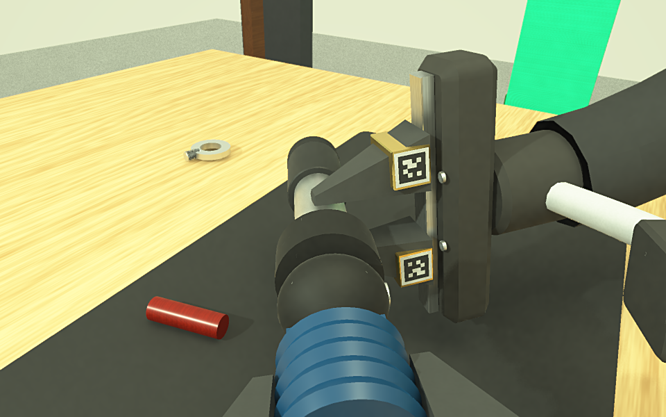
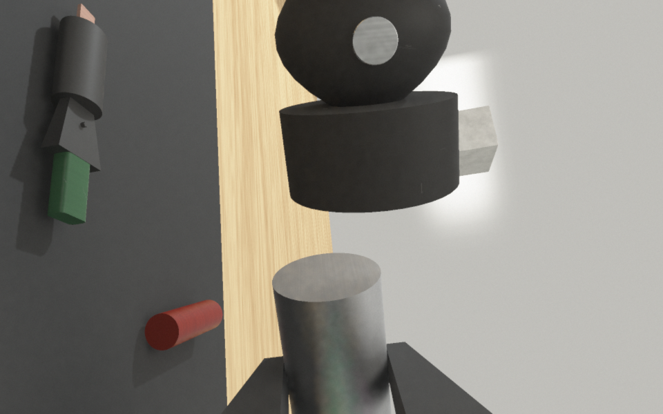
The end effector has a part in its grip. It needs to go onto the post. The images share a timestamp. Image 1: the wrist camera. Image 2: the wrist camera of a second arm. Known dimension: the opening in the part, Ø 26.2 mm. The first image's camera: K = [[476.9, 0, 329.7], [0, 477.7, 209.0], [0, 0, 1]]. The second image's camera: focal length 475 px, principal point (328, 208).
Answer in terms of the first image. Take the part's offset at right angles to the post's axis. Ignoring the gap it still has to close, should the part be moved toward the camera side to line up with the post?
No
